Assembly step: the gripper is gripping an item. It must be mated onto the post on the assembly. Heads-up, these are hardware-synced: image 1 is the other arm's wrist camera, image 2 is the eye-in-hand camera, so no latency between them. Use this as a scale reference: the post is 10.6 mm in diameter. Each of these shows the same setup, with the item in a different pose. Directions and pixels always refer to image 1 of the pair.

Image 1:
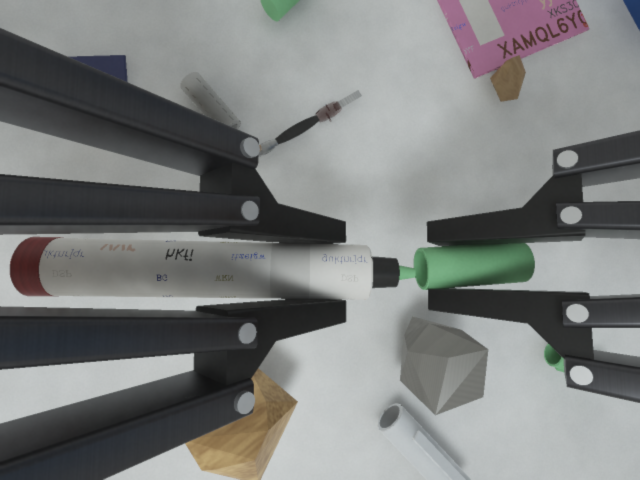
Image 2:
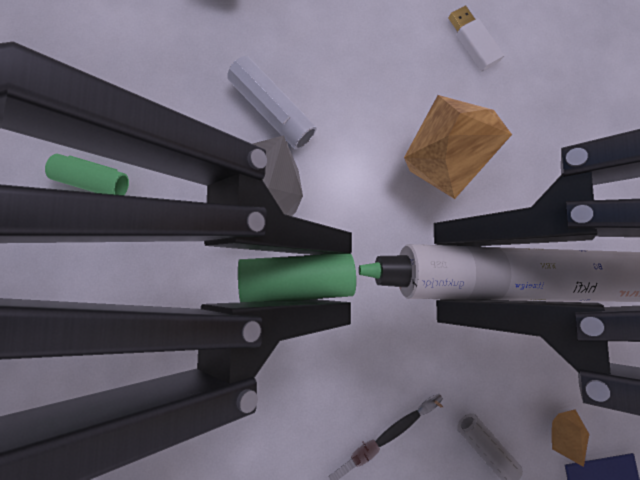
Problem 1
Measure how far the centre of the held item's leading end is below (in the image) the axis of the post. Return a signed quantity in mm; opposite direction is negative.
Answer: -1
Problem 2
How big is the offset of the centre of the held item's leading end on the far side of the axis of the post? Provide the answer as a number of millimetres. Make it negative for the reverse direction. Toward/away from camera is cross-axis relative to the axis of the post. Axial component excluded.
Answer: 1
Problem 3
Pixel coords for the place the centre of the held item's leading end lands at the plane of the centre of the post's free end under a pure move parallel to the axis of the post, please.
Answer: [413, 268]
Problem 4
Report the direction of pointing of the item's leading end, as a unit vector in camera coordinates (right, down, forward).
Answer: [-0.99, 0.07, -0.08]

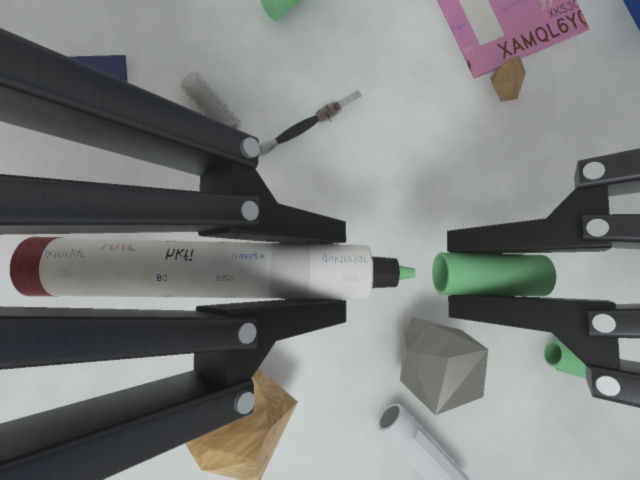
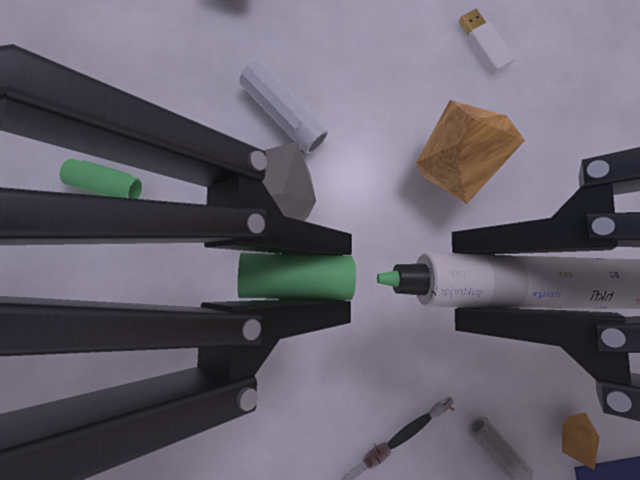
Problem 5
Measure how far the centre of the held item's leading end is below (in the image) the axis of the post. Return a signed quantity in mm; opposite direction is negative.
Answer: 0
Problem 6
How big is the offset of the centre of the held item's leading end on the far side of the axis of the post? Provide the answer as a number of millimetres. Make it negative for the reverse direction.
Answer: 0
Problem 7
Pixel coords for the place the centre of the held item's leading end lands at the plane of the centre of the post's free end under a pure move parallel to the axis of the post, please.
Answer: [413, 272]
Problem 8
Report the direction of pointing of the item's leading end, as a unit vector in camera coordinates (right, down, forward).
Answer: [-1.00, -0.03, -0.07]

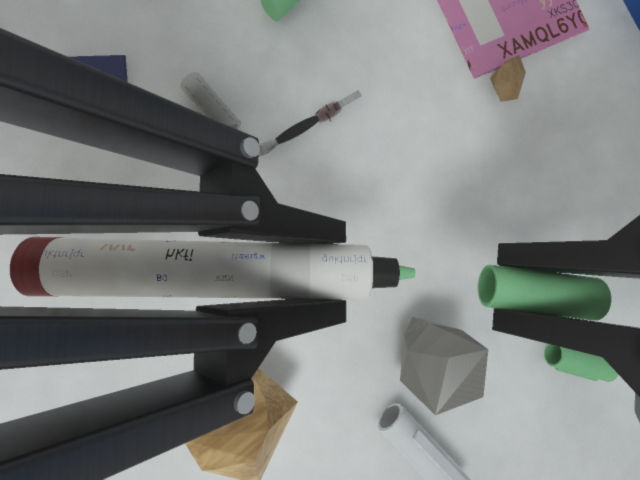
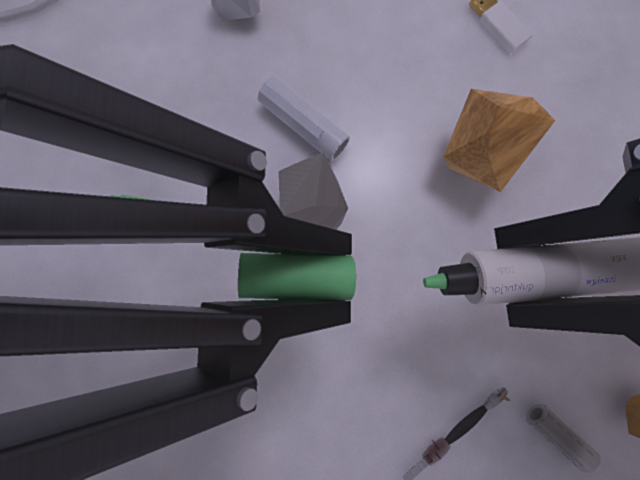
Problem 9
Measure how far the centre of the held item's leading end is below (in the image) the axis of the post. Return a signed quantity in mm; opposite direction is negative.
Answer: 4
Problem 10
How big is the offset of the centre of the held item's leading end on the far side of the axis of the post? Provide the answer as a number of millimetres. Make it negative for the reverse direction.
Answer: -1
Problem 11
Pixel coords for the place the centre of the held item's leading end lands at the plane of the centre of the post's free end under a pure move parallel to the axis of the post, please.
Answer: [415, 284]
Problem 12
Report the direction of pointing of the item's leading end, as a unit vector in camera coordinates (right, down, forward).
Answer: [-0.99, -0.12, 0.02]
